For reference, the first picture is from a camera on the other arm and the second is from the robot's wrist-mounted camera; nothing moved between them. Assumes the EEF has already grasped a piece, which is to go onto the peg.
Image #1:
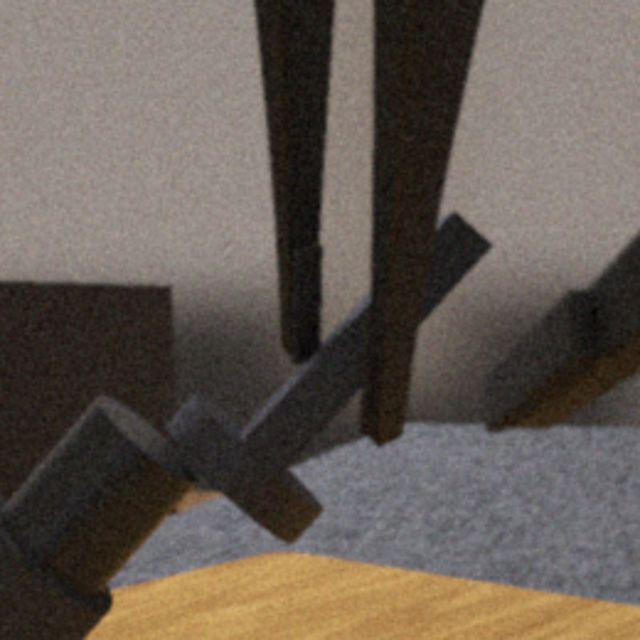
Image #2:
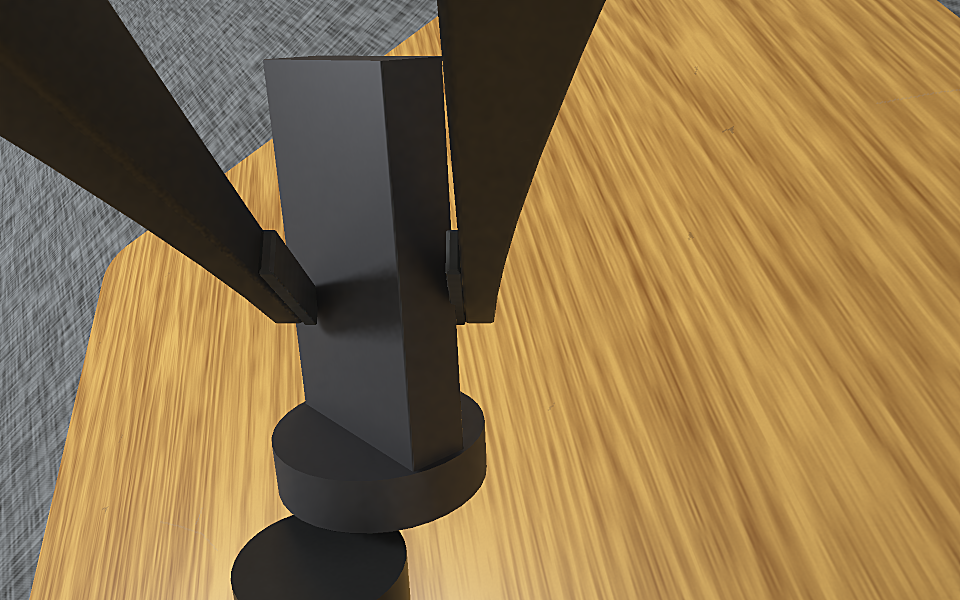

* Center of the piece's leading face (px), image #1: [229, 484]
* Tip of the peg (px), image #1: [148, 439]
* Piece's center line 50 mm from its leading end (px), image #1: [398, 300]
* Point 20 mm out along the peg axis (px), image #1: [215, 362]
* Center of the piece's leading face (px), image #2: [383, 472]
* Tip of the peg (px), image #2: [320, 559]
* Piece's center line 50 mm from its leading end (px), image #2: [356, 181]
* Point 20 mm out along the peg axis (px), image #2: [305, 443]
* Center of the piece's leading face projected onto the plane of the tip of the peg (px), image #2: [384, 483]
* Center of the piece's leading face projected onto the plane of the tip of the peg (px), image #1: [222, 492]

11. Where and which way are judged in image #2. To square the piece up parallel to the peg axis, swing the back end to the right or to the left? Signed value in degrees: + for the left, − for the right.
0

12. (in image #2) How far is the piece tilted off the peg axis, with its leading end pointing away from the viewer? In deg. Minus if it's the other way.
-2

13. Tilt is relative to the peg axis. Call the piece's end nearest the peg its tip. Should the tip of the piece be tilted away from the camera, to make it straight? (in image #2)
Yes

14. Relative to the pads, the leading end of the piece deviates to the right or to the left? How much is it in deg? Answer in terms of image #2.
Right, 2°

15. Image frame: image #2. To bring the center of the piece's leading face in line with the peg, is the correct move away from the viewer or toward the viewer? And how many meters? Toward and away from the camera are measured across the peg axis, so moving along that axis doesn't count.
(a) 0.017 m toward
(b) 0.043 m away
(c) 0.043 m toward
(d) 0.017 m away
a
